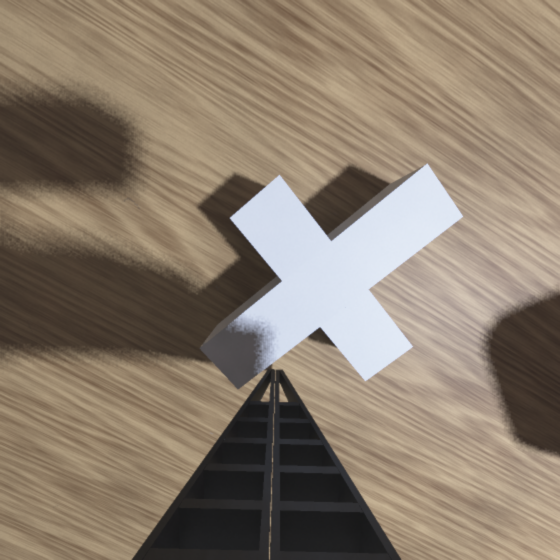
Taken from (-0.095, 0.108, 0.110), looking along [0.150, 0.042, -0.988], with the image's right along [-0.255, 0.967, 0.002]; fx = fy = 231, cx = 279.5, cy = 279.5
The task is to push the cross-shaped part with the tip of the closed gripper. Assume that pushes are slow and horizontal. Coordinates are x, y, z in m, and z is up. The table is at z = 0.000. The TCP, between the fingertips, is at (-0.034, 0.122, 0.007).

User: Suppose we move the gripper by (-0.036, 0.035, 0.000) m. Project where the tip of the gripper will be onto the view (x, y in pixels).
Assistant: (368, 323)

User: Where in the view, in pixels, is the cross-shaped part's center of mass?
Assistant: (319, 279)

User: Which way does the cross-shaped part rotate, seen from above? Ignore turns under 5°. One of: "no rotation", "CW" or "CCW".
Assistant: CCW

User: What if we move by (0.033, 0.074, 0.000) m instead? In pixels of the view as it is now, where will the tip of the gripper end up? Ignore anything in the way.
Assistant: (396, 465)

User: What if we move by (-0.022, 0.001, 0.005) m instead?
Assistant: (288, 337)

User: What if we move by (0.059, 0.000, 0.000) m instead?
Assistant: (246, 475)

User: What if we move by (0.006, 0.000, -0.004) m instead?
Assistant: (272, 380)
